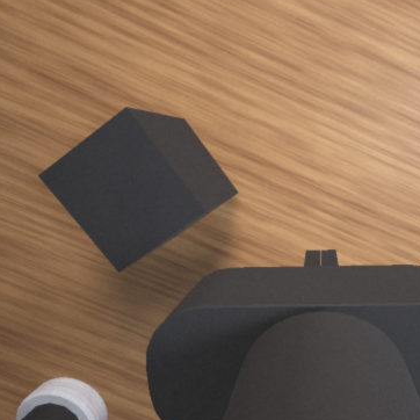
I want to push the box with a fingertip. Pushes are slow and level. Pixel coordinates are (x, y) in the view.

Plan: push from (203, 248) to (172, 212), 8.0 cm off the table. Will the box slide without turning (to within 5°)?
No
